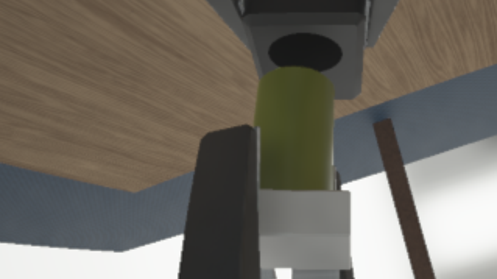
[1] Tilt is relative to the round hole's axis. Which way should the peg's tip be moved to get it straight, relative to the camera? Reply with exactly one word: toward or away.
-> toward
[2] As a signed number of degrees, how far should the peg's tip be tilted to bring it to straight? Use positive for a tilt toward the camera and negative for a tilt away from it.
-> +5°
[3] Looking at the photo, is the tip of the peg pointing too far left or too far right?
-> It's pointing too far right.
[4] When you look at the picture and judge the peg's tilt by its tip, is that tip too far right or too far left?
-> The tip is too far right.
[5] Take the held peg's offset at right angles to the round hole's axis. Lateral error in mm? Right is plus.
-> -2 mm
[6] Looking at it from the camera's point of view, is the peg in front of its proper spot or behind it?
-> front
